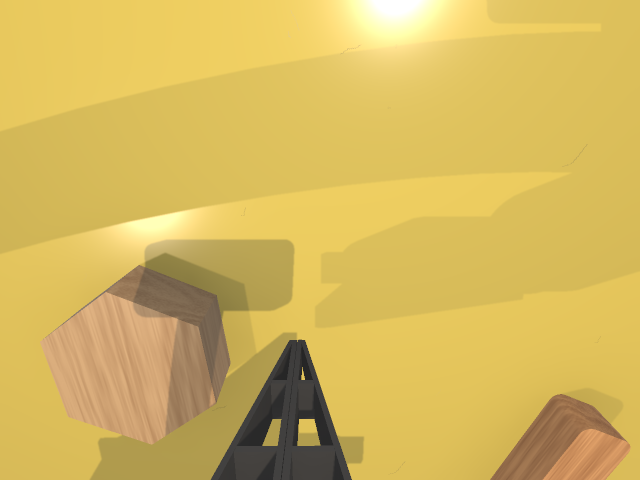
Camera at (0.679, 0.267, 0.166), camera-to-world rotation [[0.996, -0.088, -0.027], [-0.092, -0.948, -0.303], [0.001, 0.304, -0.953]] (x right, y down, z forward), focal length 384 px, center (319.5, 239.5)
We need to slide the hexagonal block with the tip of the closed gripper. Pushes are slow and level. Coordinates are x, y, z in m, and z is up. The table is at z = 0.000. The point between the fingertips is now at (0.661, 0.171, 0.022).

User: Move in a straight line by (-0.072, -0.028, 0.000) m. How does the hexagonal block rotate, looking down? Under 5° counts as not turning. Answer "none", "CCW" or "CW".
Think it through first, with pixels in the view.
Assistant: The push goes from (297, 351) to (150, 416).
In the view, it goes mostly left.
The center of mass is at (145, 353). Projected to the push's height, it's at (137, 363).
The push's line passes below the center of mass.
Pushing left, below the center of mass, turns it clockwise.
Answer: CW
